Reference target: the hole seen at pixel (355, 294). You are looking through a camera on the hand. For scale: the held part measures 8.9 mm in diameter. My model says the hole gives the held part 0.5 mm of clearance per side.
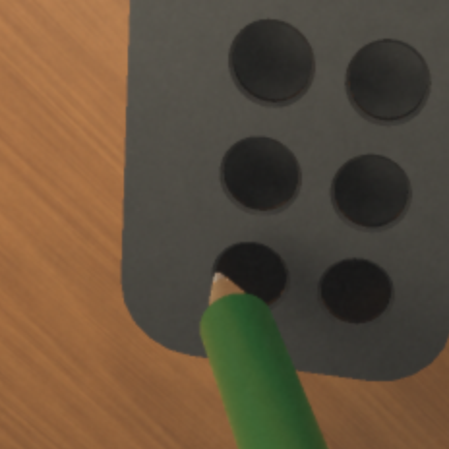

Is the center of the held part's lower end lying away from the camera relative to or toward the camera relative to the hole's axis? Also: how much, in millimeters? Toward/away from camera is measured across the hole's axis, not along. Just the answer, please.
6.0 mm toward
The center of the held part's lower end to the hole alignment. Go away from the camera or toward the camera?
away
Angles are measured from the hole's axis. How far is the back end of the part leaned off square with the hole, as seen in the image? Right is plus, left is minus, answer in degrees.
16.1°
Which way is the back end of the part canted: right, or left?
It's canted right.
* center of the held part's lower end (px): (218,275)
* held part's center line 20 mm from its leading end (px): (247,354)
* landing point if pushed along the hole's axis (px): (229,230)
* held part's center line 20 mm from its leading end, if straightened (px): (198,352)
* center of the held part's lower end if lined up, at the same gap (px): (352,342)
